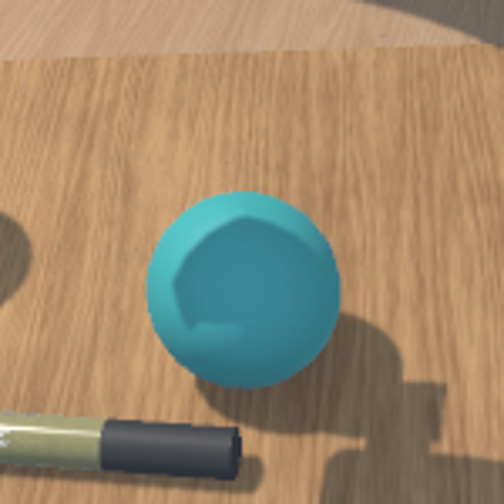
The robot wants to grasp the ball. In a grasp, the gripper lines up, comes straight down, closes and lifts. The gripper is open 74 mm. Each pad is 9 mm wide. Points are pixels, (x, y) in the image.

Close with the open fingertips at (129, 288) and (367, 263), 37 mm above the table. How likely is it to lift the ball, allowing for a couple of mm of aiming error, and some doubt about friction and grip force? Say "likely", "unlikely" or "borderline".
likely
